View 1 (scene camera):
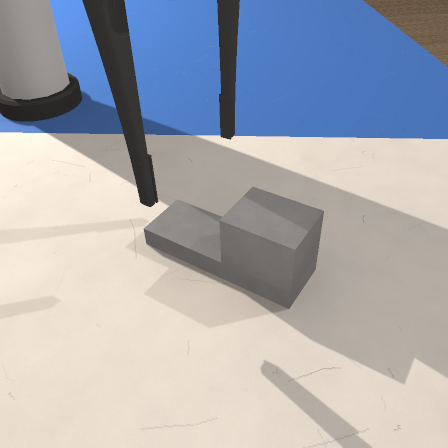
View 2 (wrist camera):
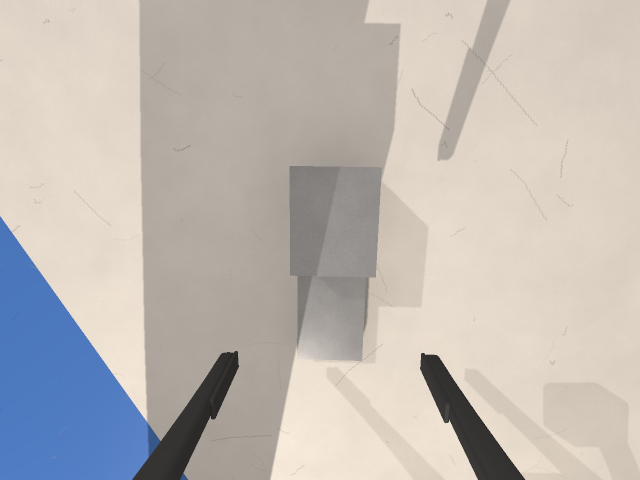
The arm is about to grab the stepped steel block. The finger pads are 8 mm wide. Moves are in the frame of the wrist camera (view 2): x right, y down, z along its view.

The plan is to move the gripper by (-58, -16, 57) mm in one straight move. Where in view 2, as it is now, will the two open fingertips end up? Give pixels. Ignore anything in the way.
(166, 298) and (295, 299)

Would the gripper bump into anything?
Yes.

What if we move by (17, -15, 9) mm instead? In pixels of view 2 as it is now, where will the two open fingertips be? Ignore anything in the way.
(279, 318) and (450, 319)

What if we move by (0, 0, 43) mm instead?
(257, 331) and (397, 333)

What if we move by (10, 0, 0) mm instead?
(261, 358) and (443, 360)

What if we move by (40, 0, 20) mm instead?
(328, 344) and (488, 345)

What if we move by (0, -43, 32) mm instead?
(253, 256) and (402, 256)

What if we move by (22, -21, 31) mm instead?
(293, 298) and (443, 299)

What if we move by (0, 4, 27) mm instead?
(251, 348) and (404, 350)

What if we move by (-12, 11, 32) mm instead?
(230, 357) and (378, 359)
